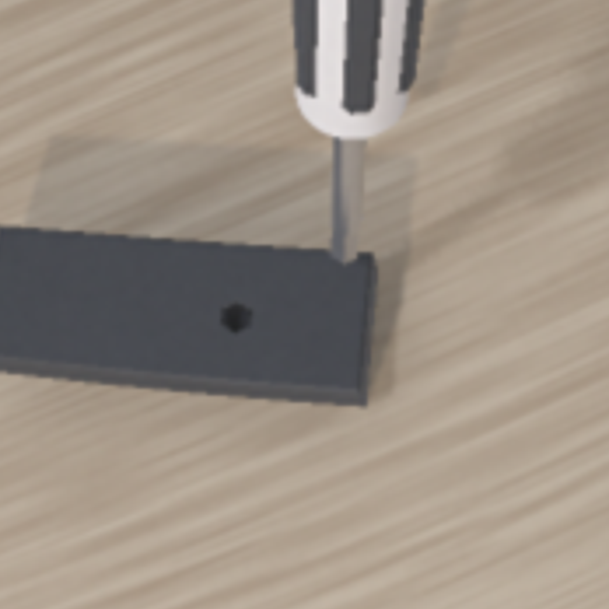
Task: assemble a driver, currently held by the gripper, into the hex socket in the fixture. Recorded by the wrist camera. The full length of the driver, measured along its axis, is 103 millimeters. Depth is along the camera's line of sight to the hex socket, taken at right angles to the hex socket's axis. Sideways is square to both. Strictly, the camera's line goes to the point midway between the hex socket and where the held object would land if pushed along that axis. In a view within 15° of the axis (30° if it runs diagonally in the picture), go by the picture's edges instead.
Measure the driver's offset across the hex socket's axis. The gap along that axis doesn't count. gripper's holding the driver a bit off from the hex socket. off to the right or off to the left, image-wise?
to the right

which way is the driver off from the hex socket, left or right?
right

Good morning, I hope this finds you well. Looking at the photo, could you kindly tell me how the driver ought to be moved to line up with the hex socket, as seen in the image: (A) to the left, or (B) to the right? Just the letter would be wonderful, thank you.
A

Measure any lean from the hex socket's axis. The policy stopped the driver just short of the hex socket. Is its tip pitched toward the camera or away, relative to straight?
Its tip is pitched toward the camera.

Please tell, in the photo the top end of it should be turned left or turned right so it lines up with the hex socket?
left

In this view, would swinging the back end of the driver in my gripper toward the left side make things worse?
No
